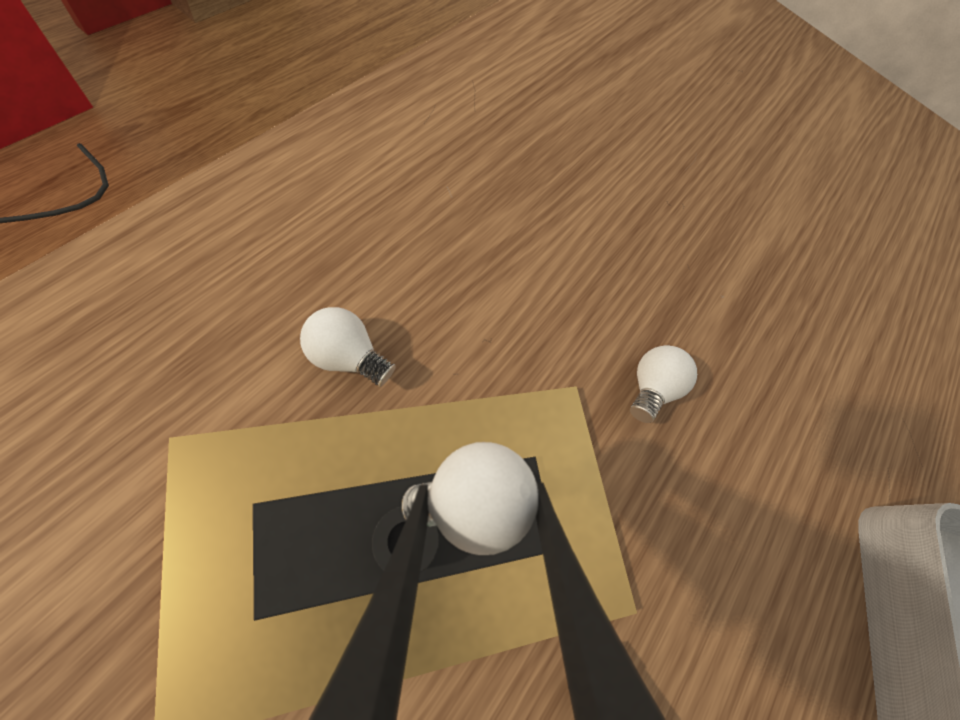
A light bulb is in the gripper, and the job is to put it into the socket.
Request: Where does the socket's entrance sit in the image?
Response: (406, 540)
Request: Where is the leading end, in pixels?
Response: (417, 505)
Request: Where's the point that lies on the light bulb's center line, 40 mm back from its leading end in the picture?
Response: (503, 493)
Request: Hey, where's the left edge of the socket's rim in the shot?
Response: (387, 540)
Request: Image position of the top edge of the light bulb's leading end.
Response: (417, 485)
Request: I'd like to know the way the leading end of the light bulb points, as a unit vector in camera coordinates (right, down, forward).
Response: [-0.70, 0.30, 0.64]
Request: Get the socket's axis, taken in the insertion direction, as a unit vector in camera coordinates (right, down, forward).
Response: [-0.21, 0.36, 0.91]
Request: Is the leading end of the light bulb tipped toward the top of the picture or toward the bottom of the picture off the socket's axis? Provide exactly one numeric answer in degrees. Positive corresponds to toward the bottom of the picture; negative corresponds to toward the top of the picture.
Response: 2.5
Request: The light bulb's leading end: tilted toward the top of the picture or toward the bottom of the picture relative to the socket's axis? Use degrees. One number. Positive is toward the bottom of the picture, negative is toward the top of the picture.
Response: 2.5
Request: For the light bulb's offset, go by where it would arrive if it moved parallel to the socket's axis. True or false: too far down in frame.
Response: False
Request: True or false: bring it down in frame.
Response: True
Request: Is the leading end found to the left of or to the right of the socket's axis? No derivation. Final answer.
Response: Right
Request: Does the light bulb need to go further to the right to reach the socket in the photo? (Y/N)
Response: N
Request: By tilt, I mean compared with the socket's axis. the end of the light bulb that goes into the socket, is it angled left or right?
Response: left
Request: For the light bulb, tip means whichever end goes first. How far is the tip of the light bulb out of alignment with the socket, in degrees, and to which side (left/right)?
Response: 32.9 degrees, left
